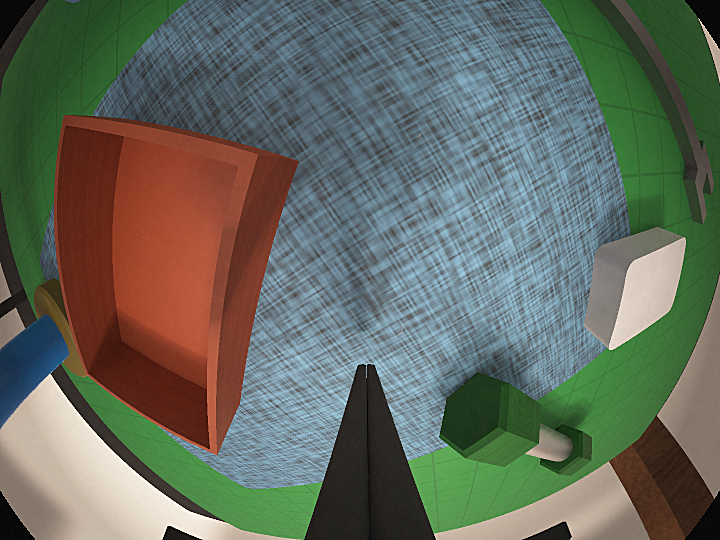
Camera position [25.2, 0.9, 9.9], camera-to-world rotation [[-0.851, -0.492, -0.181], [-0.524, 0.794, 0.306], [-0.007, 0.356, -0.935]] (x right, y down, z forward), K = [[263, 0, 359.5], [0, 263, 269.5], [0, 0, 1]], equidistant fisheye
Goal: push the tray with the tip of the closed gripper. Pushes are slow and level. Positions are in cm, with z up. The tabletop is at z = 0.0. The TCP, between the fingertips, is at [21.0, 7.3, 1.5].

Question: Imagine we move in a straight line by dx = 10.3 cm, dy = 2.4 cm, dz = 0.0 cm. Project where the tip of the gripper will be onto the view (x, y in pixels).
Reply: [149, 292]

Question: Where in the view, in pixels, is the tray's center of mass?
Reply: [153, 290]

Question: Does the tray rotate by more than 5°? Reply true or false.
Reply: false

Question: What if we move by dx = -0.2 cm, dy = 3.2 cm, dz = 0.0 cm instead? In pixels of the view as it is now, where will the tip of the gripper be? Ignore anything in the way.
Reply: [334, 409]
